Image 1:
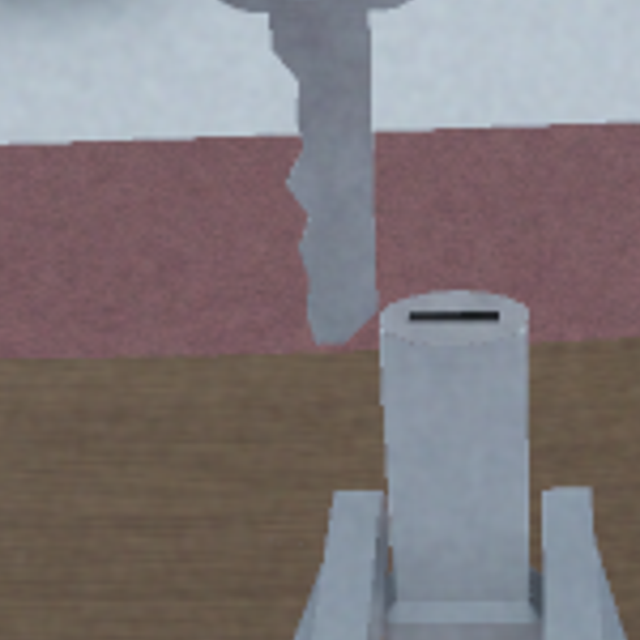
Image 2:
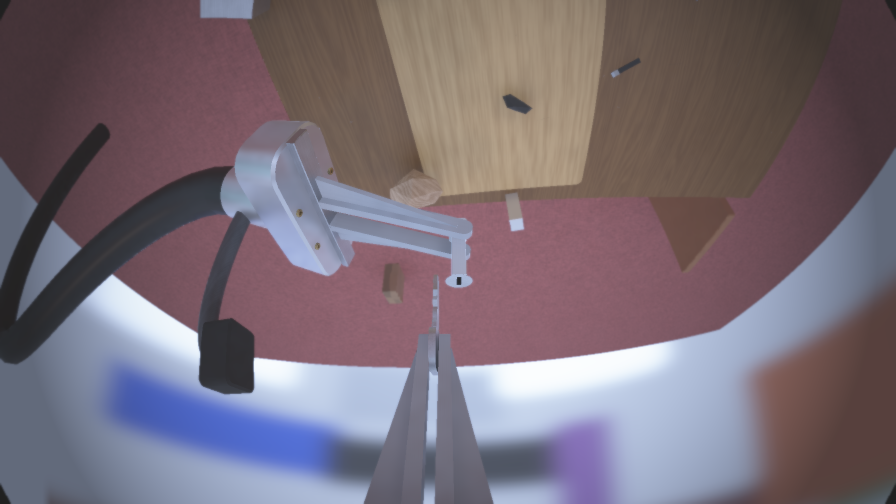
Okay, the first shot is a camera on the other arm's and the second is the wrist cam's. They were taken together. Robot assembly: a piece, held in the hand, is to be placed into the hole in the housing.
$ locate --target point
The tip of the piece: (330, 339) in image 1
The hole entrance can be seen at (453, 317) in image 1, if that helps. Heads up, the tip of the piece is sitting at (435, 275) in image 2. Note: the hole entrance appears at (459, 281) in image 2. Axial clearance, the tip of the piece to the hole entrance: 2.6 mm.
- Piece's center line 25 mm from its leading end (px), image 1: (320, 54)
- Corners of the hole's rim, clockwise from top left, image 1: (409, 312), (499, 312), (499, 321), (407, 322)
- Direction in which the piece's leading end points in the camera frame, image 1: [0.00, 0.98, 0.22]
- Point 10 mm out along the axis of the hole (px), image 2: (459, 298)
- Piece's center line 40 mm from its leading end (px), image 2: (435, 354)
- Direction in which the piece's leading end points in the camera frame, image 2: [-0.01, -0.83, 0.55]
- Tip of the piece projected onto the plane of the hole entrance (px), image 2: (436, 271)
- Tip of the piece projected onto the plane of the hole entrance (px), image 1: (332, 366)
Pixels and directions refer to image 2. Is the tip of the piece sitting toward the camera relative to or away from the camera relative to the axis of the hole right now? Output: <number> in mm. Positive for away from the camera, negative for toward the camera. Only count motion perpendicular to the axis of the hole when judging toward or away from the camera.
-10
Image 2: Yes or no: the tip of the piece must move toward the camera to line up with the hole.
No
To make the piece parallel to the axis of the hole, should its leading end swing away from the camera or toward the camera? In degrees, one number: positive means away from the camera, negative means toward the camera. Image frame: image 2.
1
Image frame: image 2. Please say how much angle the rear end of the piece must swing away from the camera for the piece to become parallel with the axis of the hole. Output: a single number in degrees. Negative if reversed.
-1
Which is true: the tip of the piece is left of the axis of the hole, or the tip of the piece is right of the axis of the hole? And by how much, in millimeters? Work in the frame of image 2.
Left, 12 mm
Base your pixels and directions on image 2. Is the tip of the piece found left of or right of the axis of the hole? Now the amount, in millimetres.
Left, 12 mm
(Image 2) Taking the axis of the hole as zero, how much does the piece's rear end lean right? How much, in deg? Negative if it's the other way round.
0
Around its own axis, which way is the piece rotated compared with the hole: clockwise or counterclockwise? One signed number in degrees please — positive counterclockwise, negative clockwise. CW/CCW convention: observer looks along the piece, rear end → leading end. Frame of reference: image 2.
5
